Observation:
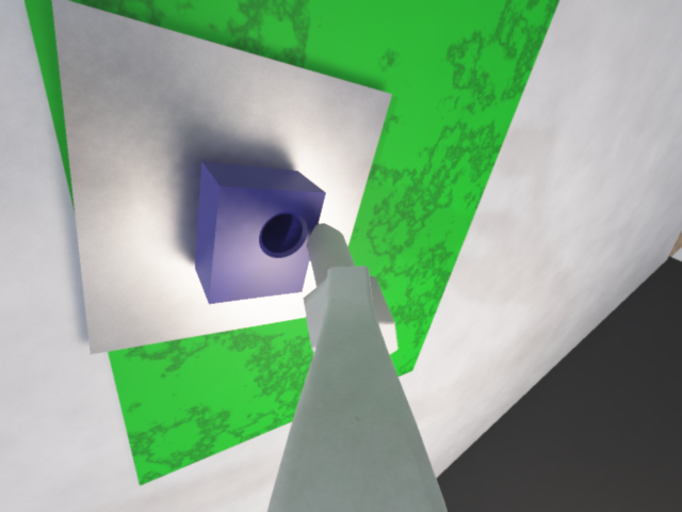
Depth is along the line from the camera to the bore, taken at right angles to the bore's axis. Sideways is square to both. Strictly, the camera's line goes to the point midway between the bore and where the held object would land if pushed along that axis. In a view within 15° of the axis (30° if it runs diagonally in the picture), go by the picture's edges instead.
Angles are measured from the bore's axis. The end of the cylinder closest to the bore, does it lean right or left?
It leans right.

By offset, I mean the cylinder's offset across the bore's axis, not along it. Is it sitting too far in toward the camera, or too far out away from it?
Too far out away from it

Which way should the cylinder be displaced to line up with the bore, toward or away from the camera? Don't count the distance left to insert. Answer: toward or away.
toward

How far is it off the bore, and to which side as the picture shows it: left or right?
15 mm to the right

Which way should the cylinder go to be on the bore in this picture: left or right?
left
